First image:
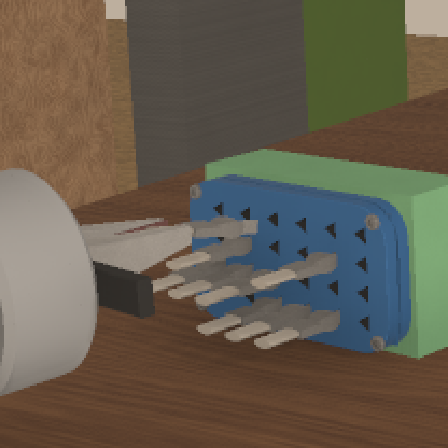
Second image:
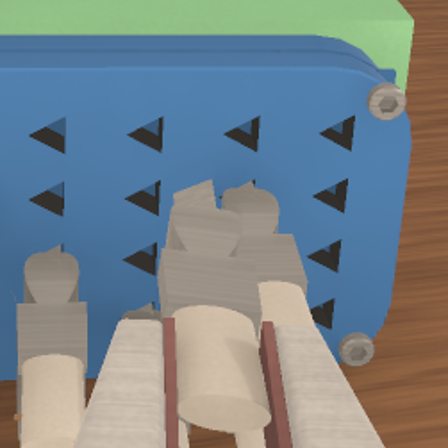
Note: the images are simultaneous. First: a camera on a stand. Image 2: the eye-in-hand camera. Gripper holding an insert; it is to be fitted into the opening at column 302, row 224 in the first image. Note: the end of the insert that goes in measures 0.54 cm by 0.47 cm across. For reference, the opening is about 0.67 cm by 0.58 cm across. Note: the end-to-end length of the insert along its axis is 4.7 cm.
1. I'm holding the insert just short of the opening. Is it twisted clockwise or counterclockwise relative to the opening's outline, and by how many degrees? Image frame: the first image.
Clockwise, 6 degrees.
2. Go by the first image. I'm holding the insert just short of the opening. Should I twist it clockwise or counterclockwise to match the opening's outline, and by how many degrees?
Counterclockwise, 6 degrees.
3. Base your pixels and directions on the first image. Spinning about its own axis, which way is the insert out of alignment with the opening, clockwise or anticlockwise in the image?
It's out clockwise.
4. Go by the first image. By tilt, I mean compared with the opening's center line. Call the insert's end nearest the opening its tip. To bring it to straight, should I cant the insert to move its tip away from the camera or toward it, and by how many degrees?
Tip away from the camera, 2°
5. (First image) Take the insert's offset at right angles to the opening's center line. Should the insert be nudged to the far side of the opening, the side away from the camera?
Yes
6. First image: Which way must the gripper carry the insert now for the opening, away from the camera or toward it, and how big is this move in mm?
Away from the camera, 5.1 mm.
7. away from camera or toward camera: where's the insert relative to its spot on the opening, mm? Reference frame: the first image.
toward camera, 5.1 mm
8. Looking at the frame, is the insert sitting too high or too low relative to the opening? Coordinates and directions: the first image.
Too high
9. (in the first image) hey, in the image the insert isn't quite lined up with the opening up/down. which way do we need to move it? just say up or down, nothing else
down
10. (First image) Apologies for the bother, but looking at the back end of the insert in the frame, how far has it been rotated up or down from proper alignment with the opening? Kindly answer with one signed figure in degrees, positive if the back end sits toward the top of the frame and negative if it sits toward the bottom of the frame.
+10°
